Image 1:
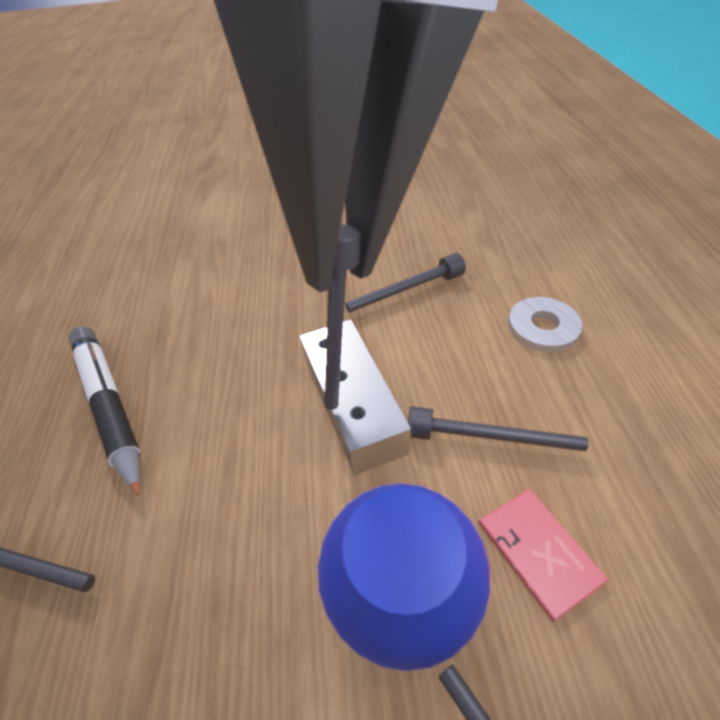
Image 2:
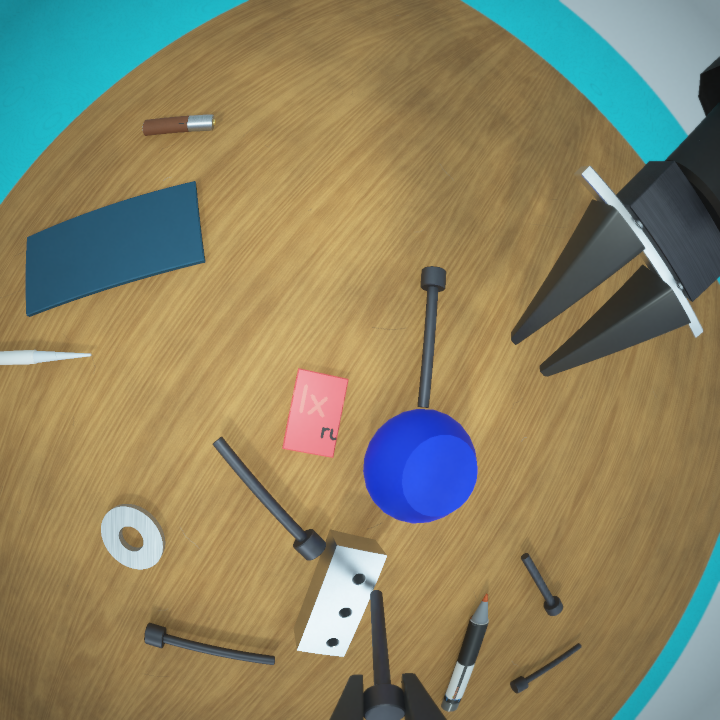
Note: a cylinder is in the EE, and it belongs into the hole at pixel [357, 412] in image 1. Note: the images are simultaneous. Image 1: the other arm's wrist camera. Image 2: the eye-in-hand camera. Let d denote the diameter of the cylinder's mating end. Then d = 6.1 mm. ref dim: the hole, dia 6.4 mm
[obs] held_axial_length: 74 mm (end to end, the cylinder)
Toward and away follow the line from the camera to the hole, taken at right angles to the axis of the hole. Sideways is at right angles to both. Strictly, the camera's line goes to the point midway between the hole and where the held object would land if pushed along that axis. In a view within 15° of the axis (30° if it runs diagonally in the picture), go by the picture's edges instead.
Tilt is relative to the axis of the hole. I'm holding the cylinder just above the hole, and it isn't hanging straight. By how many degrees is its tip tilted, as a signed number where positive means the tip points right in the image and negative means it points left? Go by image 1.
-9°

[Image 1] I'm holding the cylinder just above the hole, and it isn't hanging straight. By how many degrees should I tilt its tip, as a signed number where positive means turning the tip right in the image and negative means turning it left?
9°

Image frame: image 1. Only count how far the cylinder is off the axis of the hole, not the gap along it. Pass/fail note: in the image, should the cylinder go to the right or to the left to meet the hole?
To the right

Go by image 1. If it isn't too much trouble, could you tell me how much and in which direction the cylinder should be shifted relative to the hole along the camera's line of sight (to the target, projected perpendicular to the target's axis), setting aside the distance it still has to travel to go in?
2.4 mm toward the camera

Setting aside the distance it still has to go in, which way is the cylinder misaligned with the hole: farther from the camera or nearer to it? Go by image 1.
Farther

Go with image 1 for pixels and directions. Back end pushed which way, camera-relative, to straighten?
Toward the camera.

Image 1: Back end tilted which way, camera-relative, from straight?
Away from the camera.

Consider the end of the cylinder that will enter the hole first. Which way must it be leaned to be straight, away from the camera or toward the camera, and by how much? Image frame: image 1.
Away from the camera, 12°
